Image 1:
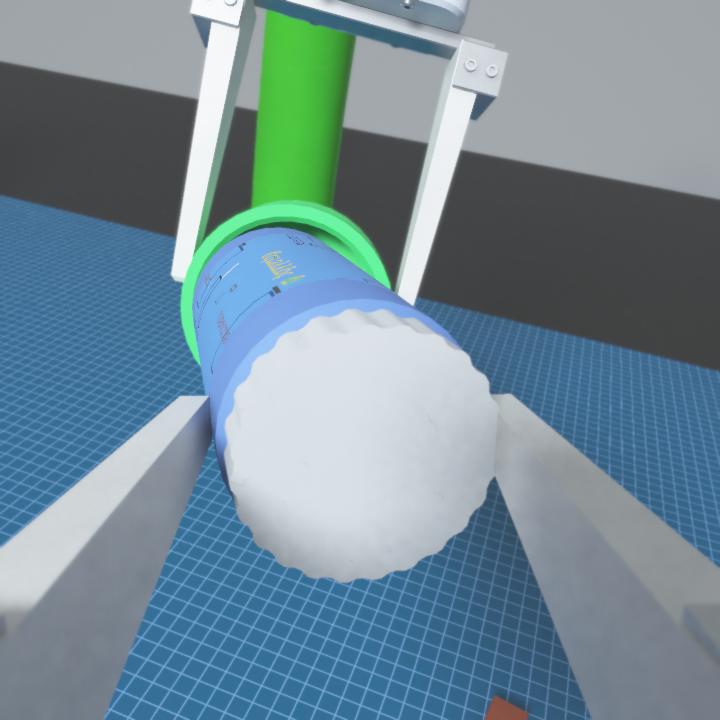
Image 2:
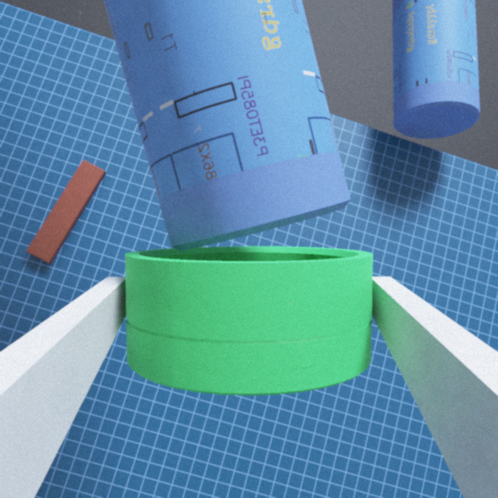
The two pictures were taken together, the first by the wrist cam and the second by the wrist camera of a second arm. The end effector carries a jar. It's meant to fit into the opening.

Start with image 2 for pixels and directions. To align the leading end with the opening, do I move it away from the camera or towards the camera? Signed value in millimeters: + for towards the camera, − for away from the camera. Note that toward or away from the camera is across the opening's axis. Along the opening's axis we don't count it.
-2.0
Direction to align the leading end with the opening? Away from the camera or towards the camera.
away
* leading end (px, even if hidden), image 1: (275, 309)
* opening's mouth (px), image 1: (287, 312)
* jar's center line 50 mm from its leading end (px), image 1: (302, 350)
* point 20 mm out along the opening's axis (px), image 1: (282, 324)
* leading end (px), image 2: (261, 228)
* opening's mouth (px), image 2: (248, 252)
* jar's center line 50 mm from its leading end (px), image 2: (221, 75)
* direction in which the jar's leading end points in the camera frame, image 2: [0.25, 0.97, 0.06]
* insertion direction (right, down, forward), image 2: [0.00, 1.00, 0.06]
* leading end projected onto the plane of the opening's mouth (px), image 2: (261, 252)
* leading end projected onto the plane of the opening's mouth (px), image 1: (277, 304)
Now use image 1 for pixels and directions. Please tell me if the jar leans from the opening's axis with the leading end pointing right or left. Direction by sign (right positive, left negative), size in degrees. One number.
-14.3
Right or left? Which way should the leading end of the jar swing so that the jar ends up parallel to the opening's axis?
right
